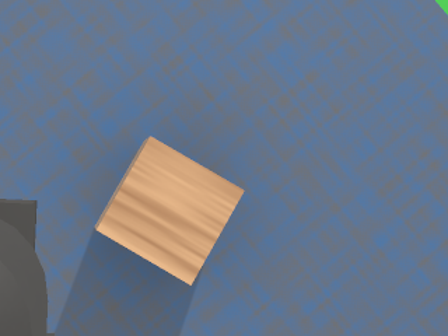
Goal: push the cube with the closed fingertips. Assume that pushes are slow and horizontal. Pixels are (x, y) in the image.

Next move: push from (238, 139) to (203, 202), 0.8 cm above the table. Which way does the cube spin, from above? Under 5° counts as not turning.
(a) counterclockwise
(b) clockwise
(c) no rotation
b
